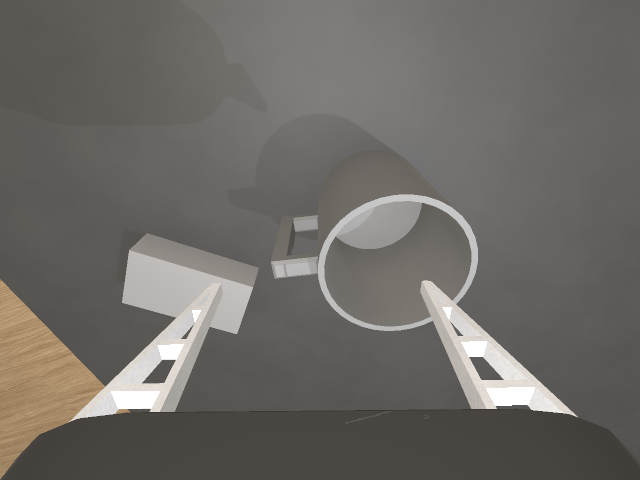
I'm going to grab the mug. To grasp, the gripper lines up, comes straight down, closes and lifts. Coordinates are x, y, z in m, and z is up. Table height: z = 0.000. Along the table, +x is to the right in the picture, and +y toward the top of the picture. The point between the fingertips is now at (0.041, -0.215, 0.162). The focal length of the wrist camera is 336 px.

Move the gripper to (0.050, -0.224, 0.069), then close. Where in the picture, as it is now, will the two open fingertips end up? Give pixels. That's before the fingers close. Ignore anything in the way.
(278, 211) and (392, 210)

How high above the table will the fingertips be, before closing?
0.069 m

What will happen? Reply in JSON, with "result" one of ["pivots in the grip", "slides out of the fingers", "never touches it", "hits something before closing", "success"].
{"result": "success"}

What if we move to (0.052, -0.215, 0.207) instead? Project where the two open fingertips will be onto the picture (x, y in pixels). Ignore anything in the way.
(215, 405) and (521, 402)

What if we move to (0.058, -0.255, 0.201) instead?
(263, 474) and (496, 472)

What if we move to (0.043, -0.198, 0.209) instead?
(157, 354) and (506, 350)

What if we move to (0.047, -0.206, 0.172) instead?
(227, 281) and (452, 278)

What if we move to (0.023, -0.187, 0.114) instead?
(199, 171) and (357, 169)

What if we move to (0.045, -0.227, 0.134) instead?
(249, 271) and (407, 270)

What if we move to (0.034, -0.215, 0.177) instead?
(186, 316) and (410, 314)

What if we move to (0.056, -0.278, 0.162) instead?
(273, 407) and (434, 405)
